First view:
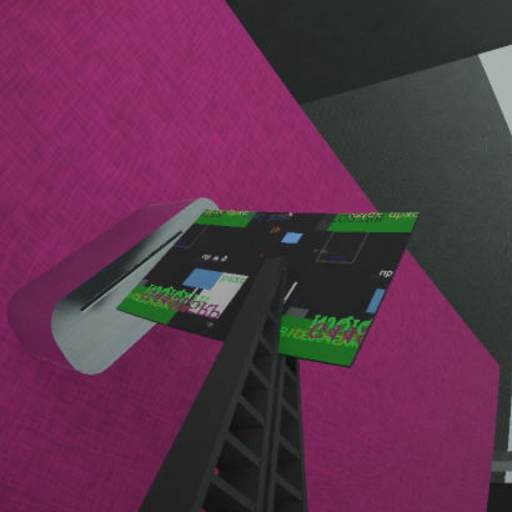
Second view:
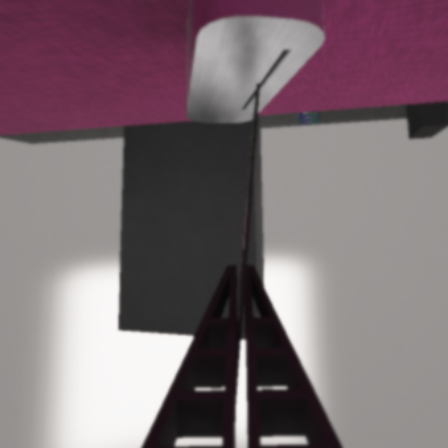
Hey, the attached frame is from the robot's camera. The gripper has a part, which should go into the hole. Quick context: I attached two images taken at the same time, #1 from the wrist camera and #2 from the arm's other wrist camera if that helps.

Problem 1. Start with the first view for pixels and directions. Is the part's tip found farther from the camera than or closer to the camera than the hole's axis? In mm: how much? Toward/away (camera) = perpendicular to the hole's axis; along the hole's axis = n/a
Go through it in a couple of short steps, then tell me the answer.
The first view: tip at [163, 256], hole at [135, 268]
The second view: tip at [254, 116], hole at [260, 86]
Let g be the gap along the axis, d the offset away from the first view's camera, and s the offset downward in the first view
s ≈ -4.2 mm
In the first view it looks 10.2 mm out along the axis: 0.6 g + 0.8 d + 0.02 s = 10.2
In the second view it looks 9.5 mm out along the axis: 0.95 g + 0.22 d - 0.22 s = 9.5
Solving: g = 7.3 mm, d = 7.4 mm
So: Farther, 7.4 mm
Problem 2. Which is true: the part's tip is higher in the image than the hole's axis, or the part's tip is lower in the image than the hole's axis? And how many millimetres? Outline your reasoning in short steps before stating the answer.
Tip at [163, 256], hole at [135, 268]
Gap along the axis ≈ 7.3 mm
Pushed straight in, it lands at [151, 256]
Its miss has a component of 11.7 px up in the image
Scale that way ≈ 2.77 px/mm
Offset = 11.7 / 2.77 = 4.2 mm
So: Higher, 4.2 mm
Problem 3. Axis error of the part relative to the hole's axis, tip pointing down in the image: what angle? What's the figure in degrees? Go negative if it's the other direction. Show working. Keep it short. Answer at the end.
Tip at [163, 256]
50 mm back along its center line: [276, 272]
If it were straight, that would be at [275, 250]
The difference has a component of 21.6 px down in the image
At about 3.39 px/mm, that's 21.6 / 3.39 = 6.4 mm
Its rear end leans asin(6.4 / 50) = 7° that way, so its tip points up in the image
So: -7
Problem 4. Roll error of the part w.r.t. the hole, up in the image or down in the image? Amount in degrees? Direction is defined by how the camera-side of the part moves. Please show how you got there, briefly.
Across its tip, its midline runs from [118, 306] to [203, 212]
Matched to the hole, that would run from [112, 295] to [208, 222]
So it's rolled about 10° down in the image
So: Down, 10°
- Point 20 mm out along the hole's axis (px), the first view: [172, 268]
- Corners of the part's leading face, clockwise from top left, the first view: [203, 211], [204, 213], [119, 307], [118, 305]
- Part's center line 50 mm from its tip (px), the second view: [242, 276]
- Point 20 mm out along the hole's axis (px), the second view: [262, 150]
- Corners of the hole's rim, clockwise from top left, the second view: [283, 51], [288, 52], [245, 108], [242, 108]
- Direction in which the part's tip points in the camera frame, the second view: [0.08, -0.97, 0.23]
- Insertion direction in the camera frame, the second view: [-0.02, -0.99, 0.15]
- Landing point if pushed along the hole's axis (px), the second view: [253, 94]
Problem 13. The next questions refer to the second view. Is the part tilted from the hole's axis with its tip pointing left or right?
Right
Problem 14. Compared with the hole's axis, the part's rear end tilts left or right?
Left
